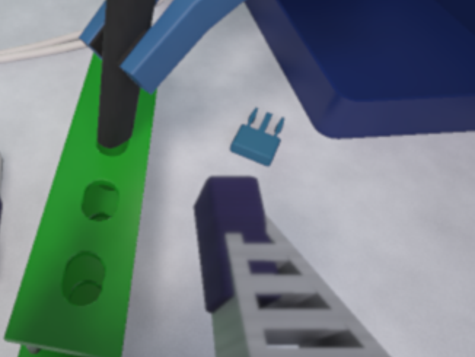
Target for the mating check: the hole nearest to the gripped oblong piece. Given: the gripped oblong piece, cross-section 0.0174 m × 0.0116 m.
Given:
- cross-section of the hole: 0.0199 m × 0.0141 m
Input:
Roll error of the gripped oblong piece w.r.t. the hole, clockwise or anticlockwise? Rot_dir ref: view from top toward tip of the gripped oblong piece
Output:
Clockwise
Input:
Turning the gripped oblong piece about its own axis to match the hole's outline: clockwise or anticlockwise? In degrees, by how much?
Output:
Anticlockwise, 41.9 degrees
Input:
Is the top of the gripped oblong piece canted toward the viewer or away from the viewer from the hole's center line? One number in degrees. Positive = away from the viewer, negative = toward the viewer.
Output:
-3.4
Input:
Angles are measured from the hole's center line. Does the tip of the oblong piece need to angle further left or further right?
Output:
Further right
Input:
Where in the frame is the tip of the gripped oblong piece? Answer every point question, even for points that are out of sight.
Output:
[114, 135]
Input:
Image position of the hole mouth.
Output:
[113, 138]
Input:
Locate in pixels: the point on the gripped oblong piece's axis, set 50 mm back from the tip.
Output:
[125, 48]
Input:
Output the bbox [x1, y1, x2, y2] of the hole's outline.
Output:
[96, 123, 129, 155]
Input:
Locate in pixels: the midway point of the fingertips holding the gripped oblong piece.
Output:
[114, 65]
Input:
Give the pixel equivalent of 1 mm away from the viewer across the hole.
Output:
1.6
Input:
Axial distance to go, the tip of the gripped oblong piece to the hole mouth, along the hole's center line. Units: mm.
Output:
3.9 mm
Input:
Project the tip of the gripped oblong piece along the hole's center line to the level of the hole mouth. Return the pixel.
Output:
[114, 141]
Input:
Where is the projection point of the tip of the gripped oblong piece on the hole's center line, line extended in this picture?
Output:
[113, 133]
